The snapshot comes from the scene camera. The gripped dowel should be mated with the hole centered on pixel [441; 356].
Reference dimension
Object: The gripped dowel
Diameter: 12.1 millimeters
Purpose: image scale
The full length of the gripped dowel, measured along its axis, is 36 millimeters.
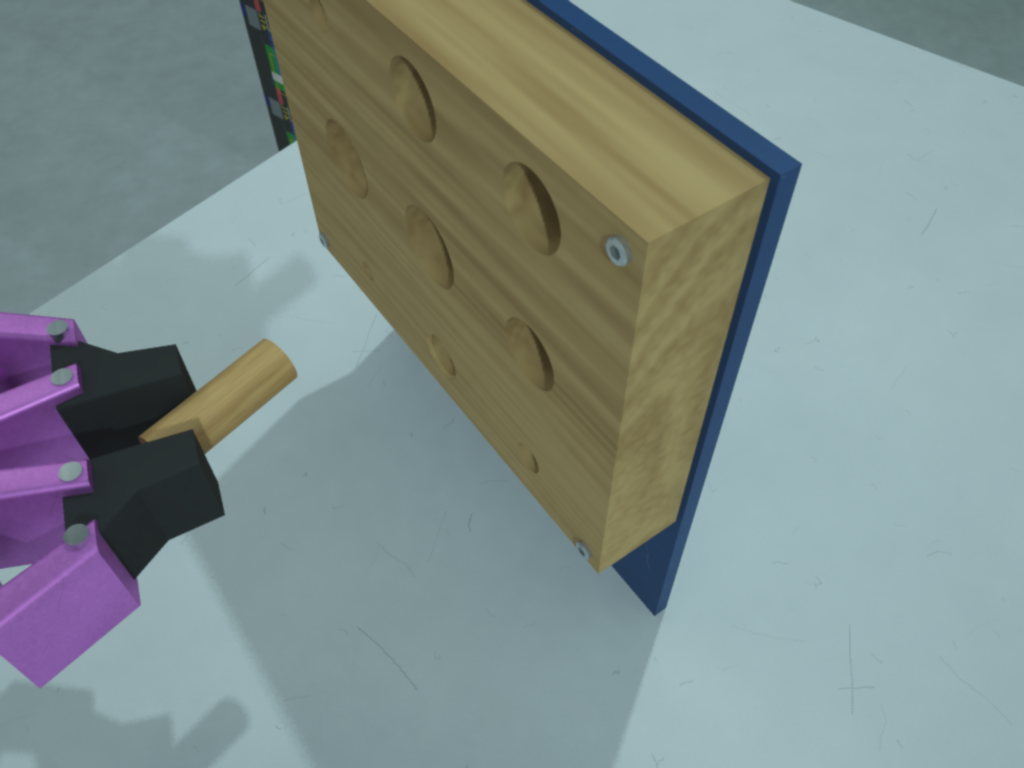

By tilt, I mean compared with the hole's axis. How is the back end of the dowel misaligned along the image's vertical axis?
Tilted down
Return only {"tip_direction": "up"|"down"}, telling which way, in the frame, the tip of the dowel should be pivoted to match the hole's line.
{"tip_direction": "down"}
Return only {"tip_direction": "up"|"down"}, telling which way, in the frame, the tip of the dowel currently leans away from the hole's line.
{"tip_direction": "up"}
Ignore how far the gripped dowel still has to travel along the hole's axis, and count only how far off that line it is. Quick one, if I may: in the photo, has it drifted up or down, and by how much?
Up, 18.6 mm
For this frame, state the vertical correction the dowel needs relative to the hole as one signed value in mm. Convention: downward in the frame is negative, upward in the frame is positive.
-18.6 mm
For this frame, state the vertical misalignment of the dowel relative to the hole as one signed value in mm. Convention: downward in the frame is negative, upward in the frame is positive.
+18.6 mm
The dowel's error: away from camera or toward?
Toward the camera.
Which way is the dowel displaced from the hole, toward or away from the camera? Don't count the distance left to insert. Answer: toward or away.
toward
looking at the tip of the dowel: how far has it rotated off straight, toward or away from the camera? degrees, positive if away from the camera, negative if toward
+9°
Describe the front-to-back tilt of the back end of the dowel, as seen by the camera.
Leaning toward the camera
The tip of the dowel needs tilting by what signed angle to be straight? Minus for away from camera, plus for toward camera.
+9°
